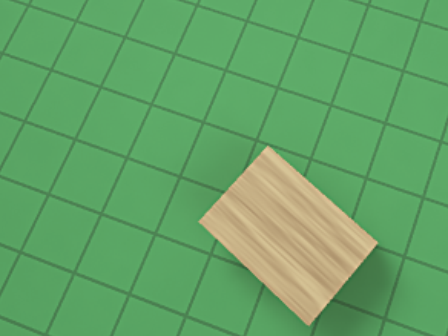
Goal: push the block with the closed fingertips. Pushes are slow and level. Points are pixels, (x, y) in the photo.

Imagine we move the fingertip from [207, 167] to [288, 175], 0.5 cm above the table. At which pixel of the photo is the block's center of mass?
[293, 232]

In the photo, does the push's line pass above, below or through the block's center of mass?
Above it

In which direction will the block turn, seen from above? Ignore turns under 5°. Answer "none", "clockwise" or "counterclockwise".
clockwise
